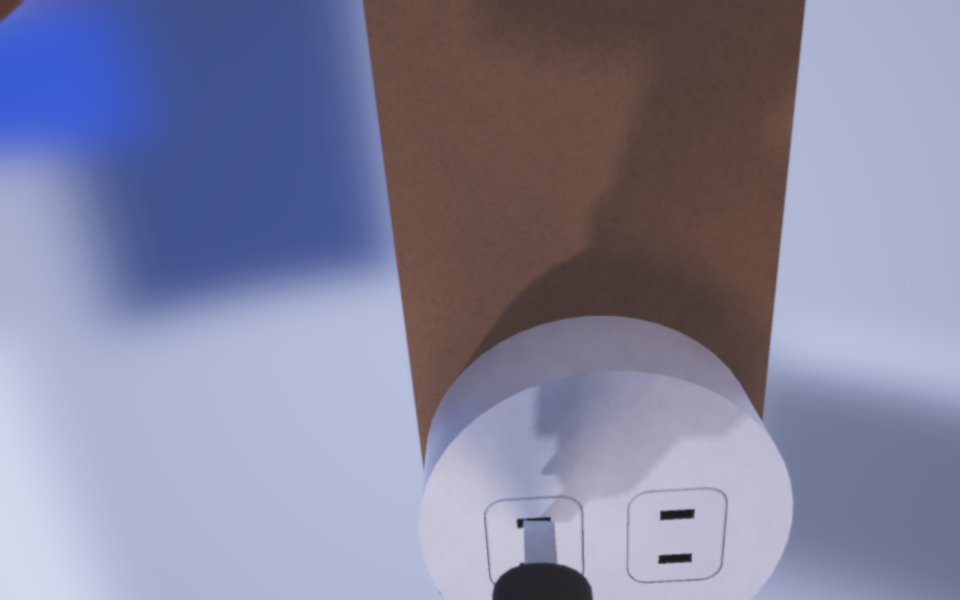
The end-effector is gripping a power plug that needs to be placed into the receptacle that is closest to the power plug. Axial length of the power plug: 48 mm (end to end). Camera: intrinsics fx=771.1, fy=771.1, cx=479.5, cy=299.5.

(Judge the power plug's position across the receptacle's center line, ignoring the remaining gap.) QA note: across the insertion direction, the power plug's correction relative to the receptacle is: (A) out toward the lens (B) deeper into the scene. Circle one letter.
B
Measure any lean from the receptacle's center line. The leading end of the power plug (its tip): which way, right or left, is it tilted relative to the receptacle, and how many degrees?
Right, 2.1°
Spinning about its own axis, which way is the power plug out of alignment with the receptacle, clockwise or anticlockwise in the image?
It's out clockwise.
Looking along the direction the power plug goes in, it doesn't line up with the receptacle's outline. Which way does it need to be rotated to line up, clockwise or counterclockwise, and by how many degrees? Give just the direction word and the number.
counterclockwise 4.2
